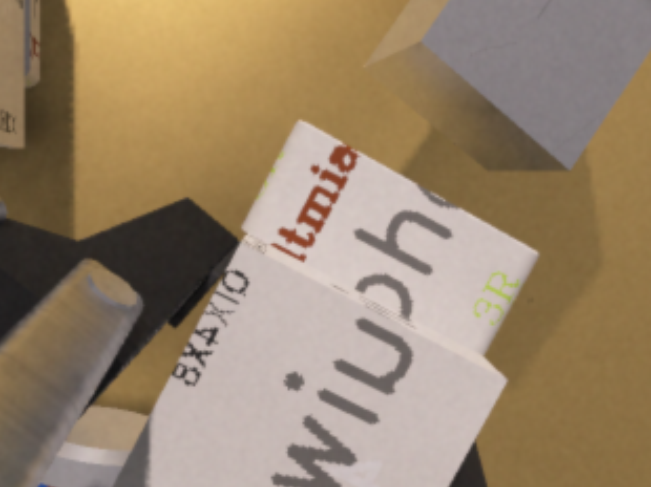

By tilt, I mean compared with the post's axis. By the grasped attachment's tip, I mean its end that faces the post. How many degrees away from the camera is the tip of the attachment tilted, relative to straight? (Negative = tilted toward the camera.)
-7°
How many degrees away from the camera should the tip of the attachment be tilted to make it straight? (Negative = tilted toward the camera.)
7°
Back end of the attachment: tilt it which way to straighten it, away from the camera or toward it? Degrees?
Toward the camera, 7°
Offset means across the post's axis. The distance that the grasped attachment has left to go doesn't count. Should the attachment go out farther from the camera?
No
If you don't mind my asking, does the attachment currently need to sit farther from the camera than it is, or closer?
closer
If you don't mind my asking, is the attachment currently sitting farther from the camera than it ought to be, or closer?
farther
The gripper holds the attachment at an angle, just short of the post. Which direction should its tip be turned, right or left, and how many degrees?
Right, 6 degrees
